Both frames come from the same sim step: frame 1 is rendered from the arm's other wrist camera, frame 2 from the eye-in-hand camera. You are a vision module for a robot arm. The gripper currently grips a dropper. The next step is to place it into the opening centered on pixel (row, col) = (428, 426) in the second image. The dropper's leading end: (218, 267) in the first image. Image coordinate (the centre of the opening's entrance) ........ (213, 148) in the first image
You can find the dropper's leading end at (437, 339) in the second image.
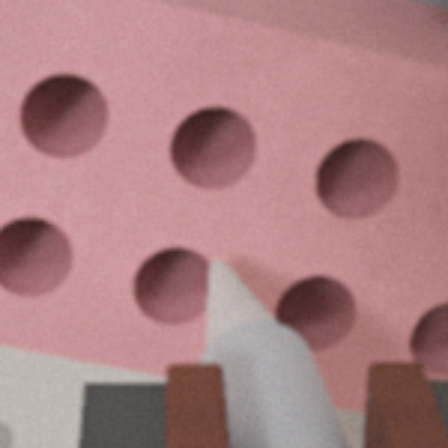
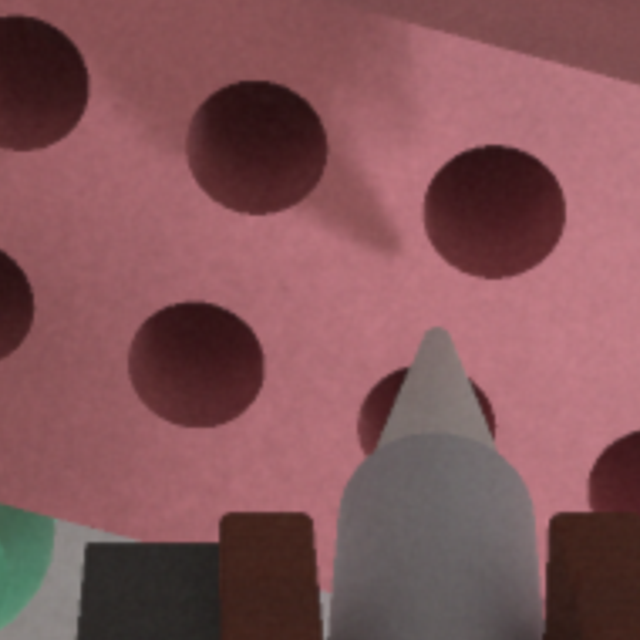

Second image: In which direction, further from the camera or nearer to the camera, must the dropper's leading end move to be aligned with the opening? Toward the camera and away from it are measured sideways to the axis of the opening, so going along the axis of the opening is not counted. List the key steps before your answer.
The second image: tip at (437, 339), opening at (426, 428)
The first image: tip at (218, 267), opening at (213, 148)
Let g be the gap along the axis, d the offset away from the second image's camera, and s the offset to the right in the second image
s ≈ 0.8 mm
In the second image it looks -7.4 mm out along the axis: 0.42 g + 0.91 d = -7.4
In the first image it looks 15.2 mm out along the axis: 0.33 g - 0.88 d - 0.33 s = 15.2
Solving: g = 11.3 mm, d = -13.3 mm
Answer: further

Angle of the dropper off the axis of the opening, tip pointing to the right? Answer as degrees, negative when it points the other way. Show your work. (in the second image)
Tip at (437, 339)
30 mm back along its center line: (436, 501)
If it were straight, that would be at (436, 501)
The difference has a component of 0.0 px to the right
At about 13.84 px/mm, that's 0.0 / 13.84 = 0.0 mm
Its tail end leans asin(0.0 / 30) = 0° that way
Answer: 0
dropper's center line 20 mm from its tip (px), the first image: (239, 328)
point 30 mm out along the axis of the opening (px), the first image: (244, 224)
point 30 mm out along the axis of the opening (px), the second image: (424, 590)
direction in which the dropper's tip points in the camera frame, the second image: [0.09, -0.31, 0.95]
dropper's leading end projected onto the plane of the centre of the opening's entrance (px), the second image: (437, 290)
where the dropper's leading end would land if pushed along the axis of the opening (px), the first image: (208, 237)
